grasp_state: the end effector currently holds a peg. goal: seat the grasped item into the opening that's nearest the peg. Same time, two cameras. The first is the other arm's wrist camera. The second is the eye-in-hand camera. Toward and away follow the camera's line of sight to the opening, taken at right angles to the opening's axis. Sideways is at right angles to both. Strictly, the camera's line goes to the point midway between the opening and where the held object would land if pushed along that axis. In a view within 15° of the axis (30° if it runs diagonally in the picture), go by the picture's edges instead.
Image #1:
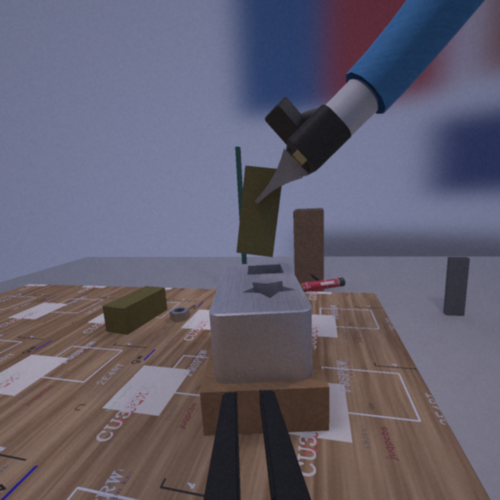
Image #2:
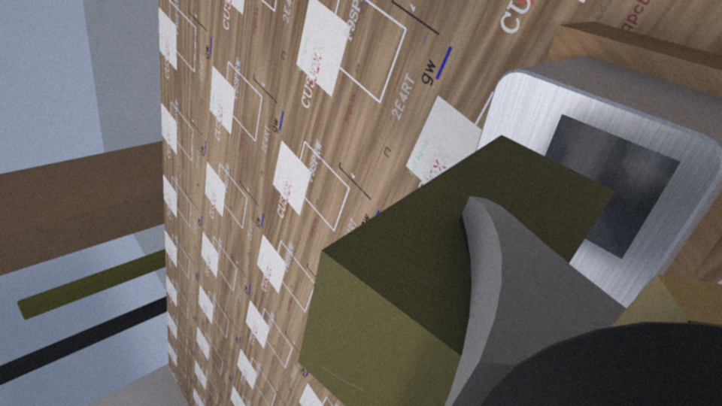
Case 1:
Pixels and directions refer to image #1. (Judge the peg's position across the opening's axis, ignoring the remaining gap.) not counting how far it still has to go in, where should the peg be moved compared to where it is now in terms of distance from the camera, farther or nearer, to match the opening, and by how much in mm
farther, 7.2 mm
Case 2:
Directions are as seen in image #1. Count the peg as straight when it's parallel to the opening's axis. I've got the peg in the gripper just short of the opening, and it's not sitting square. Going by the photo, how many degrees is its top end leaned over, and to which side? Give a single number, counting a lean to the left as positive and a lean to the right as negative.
-9°
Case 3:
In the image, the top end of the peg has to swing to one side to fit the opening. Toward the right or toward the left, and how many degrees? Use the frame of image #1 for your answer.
Toward the left, 9°
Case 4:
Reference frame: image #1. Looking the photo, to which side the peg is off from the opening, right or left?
Left
